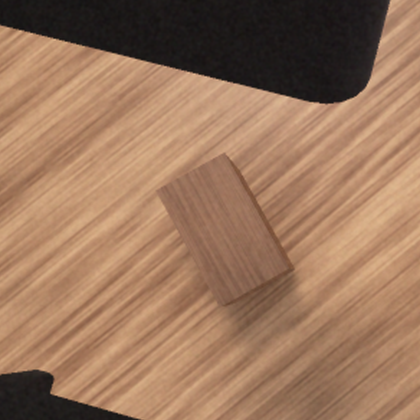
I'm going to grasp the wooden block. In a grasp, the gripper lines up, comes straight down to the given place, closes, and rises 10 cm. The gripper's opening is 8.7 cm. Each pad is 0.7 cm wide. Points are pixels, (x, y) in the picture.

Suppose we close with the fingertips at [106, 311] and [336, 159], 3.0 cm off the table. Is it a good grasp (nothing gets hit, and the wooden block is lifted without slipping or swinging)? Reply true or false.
true
